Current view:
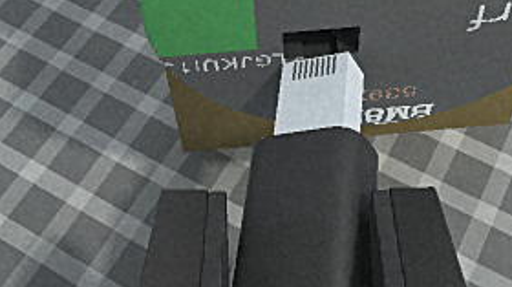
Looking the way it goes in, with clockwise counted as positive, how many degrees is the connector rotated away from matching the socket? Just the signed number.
-24.3

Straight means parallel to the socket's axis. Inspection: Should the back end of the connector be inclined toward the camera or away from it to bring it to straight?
The back end should be inclined 2.4° away from the camera.

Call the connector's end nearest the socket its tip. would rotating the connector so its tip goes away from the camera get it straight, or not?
no

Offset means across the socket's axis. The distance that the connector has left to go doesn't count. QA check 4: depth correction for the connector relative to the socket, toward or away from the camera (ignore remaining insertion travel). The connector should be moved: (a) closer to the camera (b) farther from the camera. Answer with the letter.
a

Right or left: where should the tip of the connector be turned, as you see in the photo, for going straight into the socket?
left
